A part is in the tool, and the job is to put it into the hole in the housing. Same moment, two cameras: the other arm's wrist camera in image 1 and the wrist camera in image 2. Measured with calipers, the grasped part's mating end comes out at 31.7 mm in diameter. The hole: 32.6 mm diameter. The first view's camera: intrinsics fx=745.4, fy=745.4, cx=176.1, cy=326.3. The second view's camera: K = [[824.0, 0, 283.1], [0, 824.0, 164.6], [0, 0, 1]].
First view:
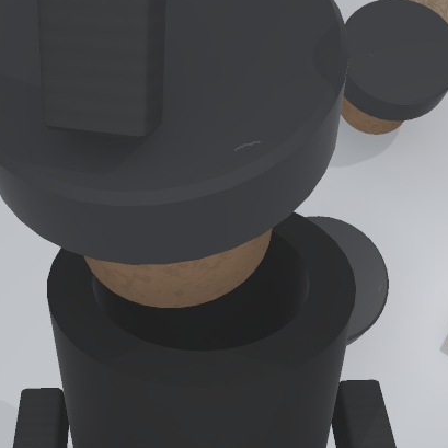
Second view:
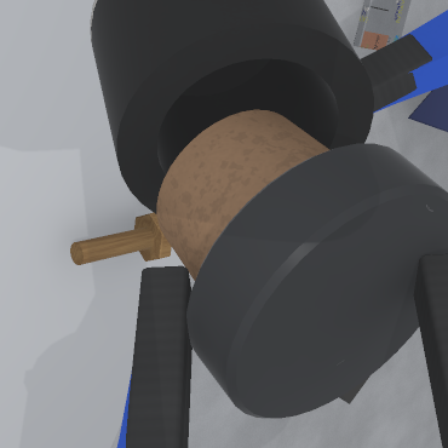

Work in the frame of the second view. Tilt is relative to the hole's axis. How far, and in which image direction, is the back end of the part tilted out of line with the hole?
19° to the right
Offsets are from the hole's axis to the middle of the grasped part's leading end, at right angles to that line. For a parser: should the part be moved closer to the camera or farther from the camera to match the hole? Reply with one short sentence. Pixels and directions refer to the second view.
It should be moved closer to the camera.
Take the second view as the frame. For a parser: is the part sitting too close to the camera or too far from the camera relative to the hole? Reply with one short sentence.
It is too far from the camera.
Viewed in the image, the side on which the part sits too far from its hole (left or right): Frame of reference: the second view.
Left
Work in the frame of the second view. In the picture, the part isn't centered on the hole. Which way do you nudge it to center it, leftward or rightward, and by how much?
Rightward, 6 mm
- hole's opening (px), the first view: (200, 275)
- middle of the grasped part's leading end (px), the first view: (175, 224)
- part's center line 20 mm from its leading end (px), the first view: (161, 132)
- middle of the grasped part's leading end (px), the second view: (231, 182)
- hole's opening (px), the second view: (250, 136)
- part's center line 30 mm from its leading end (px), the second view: (338, 293)
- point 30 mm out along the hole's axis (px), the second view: (301, 264)
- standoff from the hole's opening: 0.005 m
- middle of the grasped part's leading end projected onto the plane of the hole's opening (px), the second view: (224, 164)
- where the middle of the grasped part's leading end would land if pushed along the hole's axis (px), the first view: (175, 250)
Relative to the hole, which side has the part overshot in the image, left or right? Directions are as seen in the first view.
Left
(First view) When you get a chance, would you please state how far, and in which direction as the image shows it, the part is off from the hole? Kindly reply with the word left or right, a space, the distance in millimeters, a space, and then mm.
left 4 mm
